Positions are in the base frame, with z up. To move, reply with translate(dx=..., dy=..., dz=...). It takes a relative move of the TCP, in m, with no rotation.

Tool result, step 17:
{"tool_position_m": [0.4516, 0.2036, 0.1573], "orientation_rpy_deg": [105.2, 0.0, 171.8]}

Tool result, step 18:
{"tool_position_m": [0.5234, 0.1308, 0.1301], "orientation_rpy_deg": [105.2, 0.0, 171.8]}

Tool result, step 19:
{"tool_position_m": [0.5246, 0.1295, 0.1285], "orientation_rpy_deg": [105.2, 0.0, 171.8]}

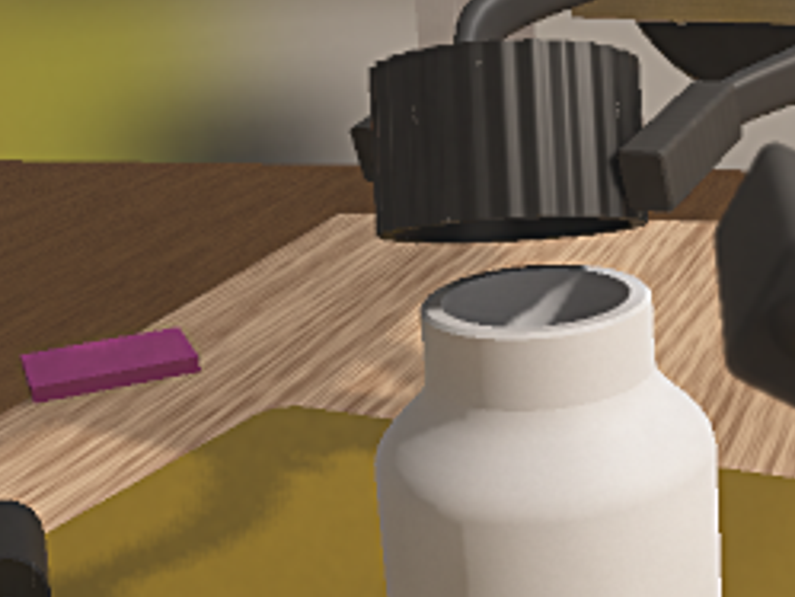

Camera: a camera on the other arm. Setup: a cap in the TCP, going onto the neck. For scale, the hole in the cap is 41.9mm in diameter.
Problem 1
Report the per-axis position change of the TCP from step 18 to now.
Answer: [0.0012, -0.0013, -0.0016]

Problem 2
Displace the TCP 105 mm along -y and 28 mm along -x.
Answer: translate(dx=-0.0280, dy=-0.1050, dz=0.0000)
